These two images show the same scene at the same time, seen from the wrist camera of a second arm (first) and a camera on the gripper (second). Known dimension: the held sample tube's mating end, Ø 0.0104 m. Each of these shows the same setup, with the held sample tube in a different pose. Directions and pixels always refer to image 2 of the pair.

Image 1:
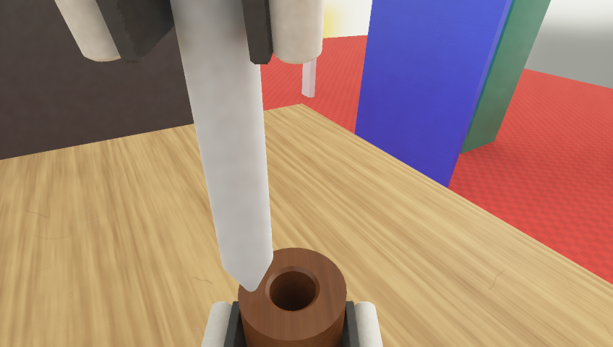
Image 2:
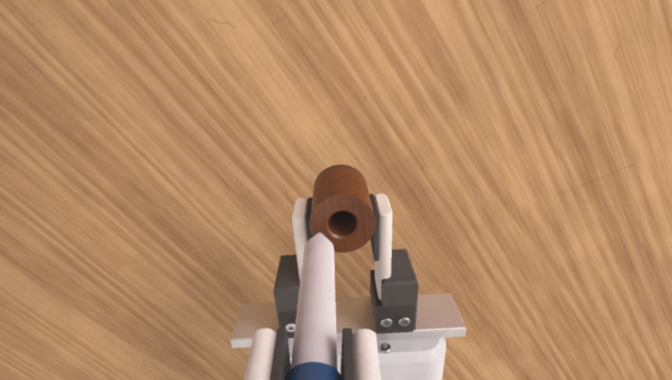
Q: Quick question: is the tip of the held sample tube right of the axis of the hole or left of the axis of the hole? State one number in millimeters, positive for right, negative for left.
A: -8.8

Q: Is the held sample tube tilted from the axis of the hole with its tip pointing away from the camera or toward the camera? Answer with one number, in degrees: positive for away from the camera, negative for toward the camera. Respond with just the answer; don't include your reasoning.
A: 1

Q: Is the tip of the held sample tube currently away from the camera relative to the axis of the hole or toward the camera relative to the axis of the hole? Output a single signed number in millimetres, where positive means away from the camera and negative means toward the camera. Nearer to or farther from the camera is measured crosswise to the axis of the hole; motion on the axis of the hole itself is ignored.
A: 2.8
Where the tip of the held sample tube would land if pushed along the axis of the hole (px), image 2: (319, 231)
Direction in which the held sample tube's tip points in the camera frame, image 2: [-0.02, -0.40, 0.92]
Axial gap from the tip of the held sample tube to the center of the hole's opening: 3.3 mm

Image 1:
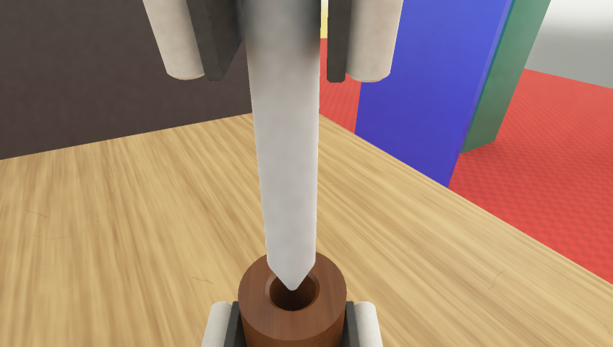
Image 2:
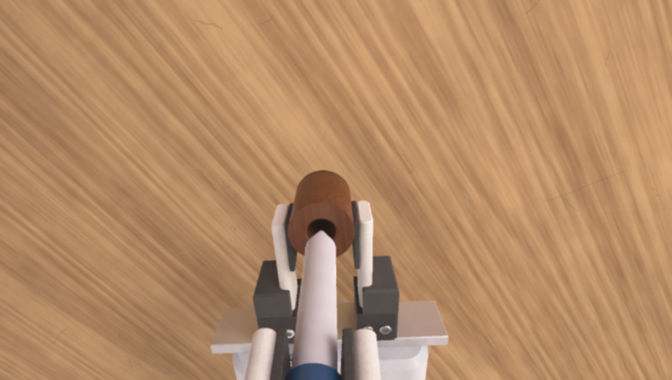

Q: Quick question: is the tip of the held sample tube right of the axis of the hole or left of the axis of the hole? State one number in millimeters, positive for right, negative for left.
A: 0.0

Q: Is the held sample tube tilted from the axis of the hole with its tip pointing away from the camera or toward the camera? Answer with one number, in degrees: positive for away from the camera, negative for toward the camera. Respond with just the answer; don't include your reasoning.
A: 0

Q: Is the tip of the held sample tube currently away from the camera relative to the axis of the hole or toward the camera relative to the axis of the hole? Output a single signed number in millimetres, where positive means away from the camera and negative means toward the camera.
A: 0.0
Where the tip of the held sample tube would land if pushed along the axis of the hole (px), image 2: (321, 232)
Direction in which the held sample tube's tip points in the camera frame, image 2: [-0.01, -0.41, 0.91]
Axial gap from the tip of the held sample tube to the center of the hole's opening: 0.7 mm

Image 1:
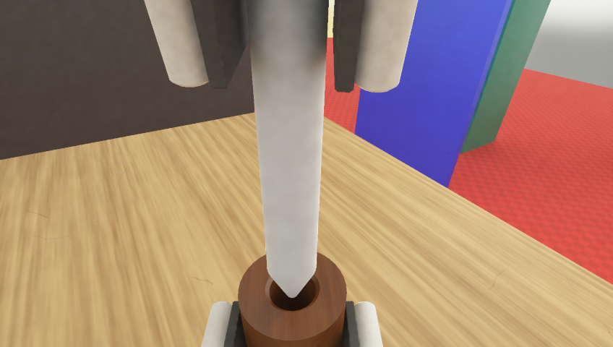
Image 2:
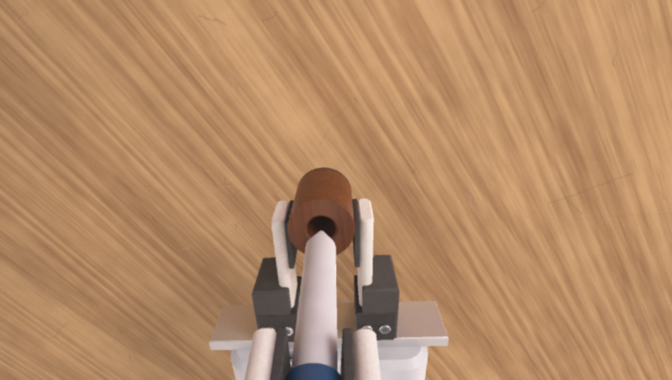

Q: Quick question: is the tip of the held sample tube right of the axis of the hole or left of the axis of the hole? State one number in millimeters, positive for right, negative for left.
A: 0.2

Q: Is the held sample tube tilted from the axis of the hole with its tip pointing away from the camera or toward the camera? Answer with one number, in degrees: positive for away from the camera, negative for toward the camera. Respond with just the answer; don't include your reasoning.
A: 0

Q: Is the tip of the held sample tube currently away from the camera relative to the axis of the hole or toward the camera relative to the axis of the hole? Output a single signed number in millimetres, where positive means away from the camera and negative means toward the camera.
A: 1.5
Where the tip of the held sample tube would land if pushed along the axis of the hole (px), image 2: (321, 233)
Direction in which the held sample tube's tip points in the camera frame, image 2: [-0.01, -0.41, 0.91]
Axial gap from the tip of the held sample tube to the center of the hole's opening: 0.2 mm

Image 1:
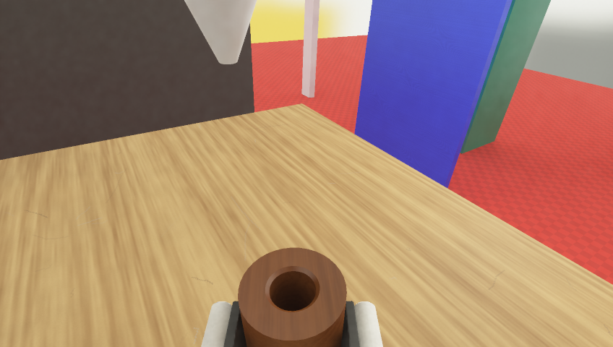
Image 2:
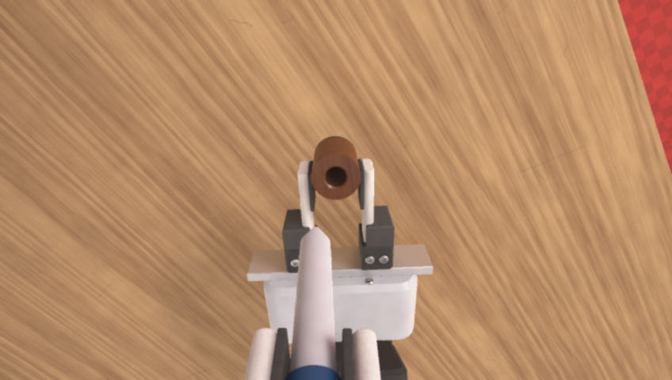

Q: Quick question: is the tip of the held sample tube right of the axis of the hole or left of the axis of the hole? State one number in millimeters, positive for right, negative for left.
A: -8.1

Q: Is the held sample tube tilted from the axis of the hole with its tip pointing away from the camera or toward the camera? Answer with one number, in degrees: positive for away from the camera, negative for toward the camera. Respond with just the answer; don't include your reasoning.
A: -2

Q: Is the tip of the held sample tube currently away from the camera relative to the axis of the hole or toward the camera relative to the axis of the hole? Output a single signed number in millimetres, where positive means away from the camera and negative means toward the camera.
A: 0.4
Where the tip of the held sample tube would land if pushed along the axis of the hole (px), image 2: (319, 177)
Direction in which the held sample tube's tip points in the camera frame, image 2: [-0.04, -0.45, 0.89]
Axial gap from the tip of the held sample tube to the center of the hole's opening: 50.9 mm

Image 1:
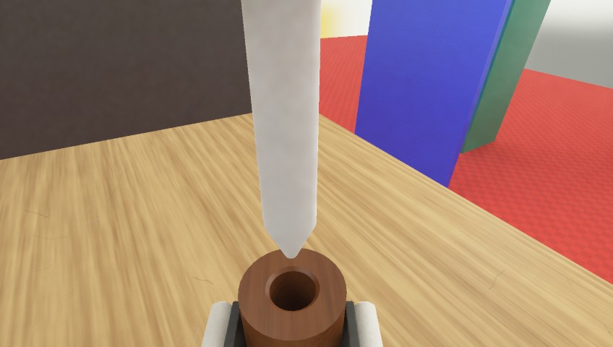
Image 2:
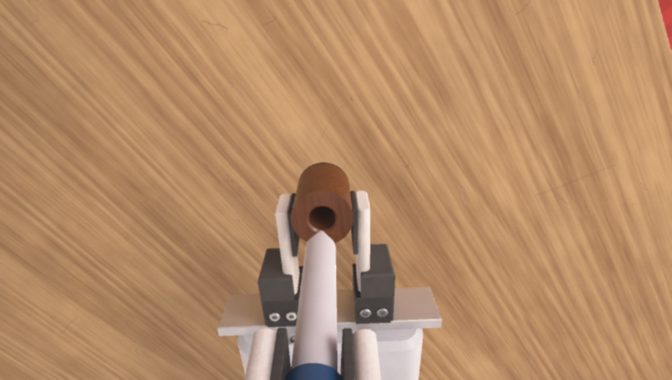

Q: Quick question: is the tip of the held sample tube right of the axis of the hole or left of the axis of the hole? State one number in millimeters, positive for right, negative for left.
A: 0.0

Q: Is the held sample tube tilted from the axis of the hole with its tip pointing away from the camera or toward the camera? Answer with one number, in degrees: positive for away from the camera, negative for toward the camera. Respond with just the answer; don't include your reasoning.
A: 0

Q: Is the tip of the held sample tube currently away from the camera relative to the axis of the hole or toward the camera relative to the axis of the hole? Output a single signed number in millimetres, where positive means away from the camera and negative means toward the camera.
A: 0.0
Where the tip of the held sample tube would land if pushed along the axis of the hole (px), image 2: (322, 219)
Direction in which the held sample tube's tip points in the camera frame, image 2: [-0.01, -0.41, 0.91]
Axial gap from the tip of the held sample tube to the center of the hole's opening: 11.2 mm
